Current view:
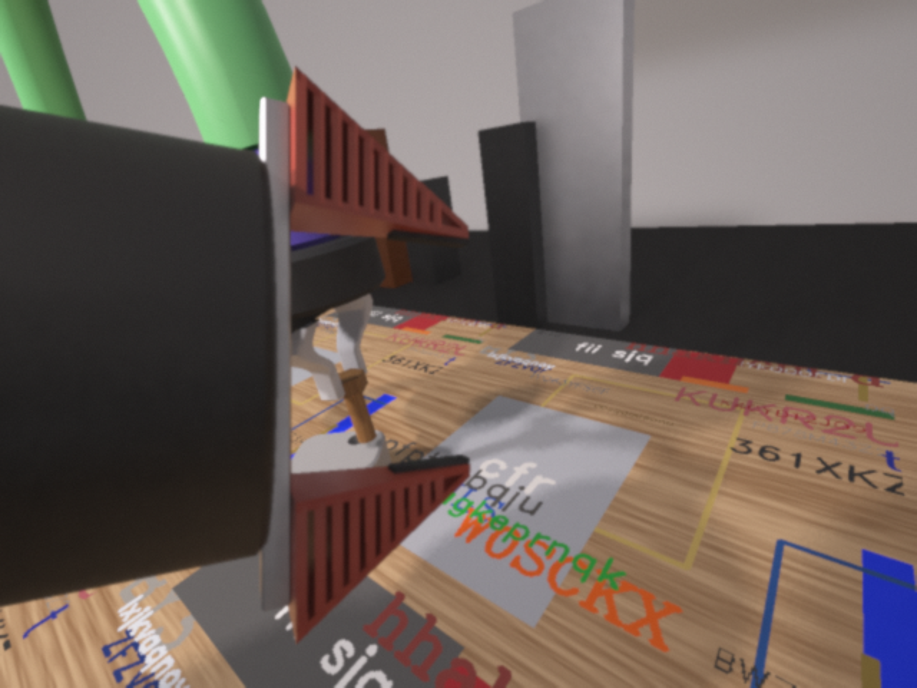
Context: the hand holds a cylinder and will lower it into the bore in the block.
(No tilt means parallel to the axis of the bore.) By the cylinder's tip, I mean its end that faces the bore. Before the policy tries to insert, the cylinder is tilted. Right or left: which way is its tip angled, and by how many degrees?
Right, 4 degrees
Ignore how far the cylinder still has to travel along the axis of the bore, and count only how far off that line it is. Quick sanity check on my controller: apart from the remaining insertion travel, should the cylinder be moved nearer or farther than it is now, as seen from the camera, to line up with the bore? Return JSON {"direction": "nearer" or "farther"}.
{"direction": "farther"}
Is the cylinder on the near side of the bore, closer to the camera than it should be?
Yes
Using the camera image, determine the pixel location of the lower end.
[367, 437]
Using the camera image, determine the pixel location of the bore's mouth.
[356, 439]
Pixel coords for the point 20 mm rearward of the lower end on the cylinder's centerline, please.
[358, 410]
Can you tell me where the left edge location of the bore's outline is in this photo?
[347, 442]
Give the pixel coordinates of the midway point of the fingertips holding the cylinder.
[346, 387]
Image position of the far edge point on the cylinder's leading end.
[366, 433]
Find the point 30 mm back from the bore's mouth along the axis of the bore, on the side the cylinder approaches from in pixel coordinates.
[345, 398]
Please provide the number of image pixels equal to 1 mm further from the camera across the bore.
0.8
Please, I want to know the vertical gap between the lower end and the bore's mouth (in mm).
6.4
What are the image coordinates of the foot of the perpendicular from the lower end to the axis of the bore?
[354, 431]
